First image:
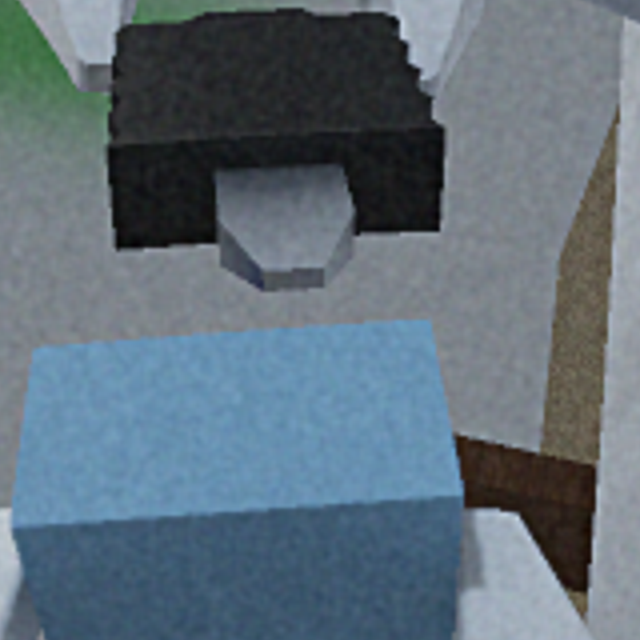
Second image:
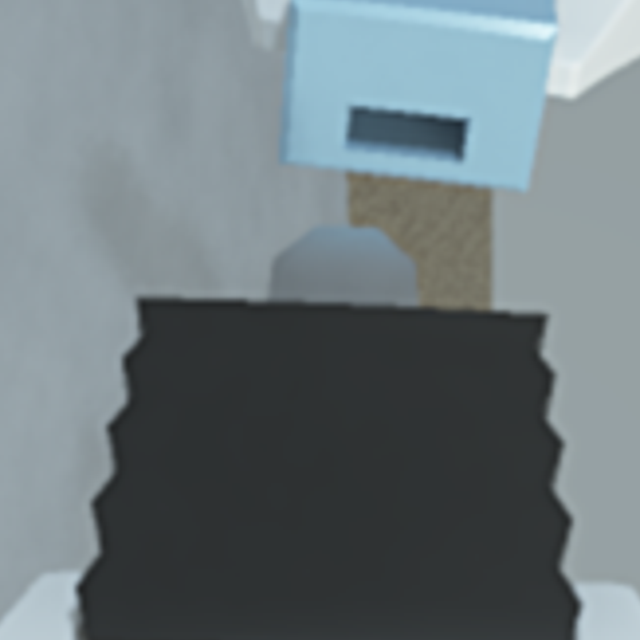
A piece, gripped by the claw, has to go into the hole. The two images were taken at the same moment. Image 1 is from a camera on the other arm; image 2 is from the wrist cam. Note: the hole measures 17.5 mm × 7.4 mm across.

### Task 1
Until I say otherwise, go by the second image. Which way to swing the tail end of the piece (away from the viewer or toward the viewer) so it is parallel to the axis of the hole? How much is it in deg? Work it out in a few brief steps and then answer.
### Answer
Leading end at (346, 236)
50 mm back along its center line: (331, 547)
If it were straight, that would be at (306, 518)
The difference has a component of 28.6 px away from the viewer
At about 7.27 px/mm, that's 28.6 / 7.27 = 3.9 mm
Its tail end leans asin(3.9 / 50) = 4° that way, so its leading end points toward the viewer
=> 4° toward
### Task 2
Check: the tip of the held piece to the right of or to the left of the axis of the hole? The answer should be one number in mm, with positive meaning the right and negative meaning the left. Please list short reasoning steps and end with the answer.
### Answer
Leading end at (346, 236), hole at (406, 134)
Gap along the axis ≈ 30.0 mm
Pushed straight in, it lands at (363, 126)
Its miss has a component of 43.8 px to the left
Scale that way ≈ 6.97 px/mm
Offset = 43.8 / 6.97 = 6.3 mm
=> -6.3
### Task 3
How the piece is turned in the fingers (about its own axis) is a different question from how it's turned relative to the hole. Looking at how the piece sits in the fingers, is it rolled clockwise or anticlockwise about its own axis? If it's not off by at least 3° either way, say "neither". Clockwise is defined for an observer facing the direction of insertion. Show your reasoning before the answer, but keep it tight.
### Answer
Across its leading end, its midline runs from (316, 234) to (376, 237)
Square in the fingers, that would run from (316, 237) to (376, 235)
So it's rolled about 5° clockwise
=> clockwise
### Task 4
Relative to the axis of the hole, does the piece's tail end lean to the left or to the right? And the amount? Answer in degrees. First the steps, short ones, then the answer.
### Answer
Leading end at (346, 236)
50 mm back along its center line: (331, 547)
If it were straight, that would be at (306, 518)
The difference has a component of 27.0 px to the right
At about 10.36 px/mm, that's 27.0 / 10.36 = 2.6 mm
Its tail end leans asin(2.6 / 50) = 3° that way, so its leading end points to the left
=> 3° right
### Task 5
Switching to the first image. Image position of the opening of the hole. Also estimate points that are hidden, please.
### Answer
(247, 464)
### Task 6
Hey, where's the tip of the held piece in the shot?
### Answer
(293, 279)
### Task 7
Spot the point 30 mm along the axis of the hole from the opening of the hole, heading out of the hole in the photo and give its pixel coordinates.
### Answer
(242, 286)
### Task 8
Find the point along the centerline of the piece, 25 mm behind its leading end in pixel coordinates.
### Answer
(276, 180)
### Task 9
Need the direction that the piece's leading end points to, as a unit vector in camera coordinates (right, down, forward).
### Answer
[0.15, 0.66, -0.73]
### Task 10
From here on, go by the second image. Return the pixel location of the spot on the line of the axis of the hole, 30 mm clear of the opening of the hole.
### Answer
(396, 244)
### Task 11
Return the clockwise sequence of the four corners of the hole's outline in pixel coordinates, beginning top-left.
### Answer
(348, 104), (470, 118), (463, 163), (343, 149)
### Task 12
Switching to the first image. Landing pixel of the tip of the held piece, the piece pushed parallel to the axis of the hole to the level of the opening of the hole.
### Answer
(307, 457)
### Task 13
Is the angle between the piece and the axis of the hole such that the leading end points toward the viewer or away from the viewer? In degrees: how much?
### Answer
5° toward
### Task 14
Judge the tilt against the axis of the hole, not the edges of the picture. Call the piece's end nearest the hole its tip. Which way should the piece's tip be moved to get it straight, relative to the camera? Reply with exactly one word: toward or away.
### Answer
away
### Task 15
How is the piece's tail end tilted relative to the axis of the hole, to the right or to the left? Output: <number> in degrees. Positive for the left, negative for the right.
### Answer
+3
